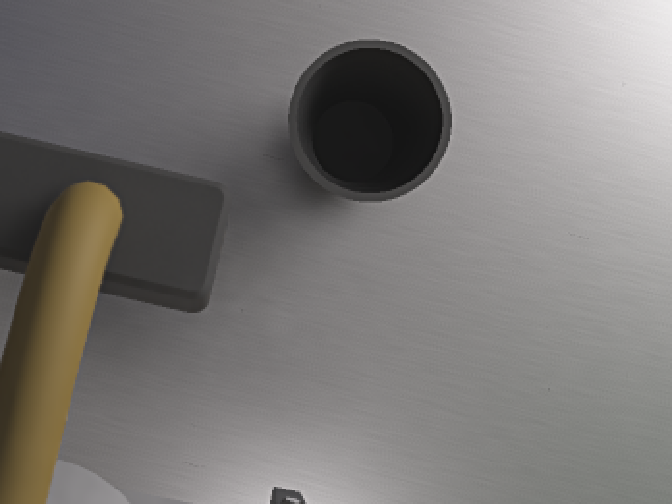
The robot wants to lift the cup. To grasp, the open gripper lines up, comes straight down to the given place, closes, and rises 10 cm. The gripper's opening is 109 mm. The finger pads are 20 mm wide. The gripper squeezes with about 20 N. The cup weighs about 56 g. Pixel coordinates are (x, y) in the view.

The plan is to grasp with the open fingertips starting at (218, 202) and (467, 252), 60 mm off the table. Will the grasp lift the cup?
No
